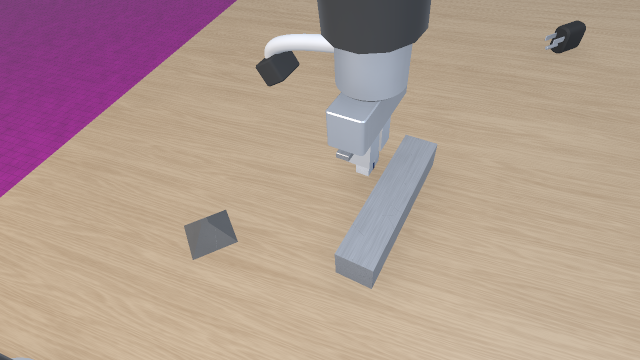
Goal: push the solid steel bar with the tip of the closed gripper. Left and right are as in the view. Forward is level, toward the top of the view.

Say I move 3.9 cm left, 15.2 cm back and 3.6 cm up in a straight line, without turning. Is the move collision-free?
No.
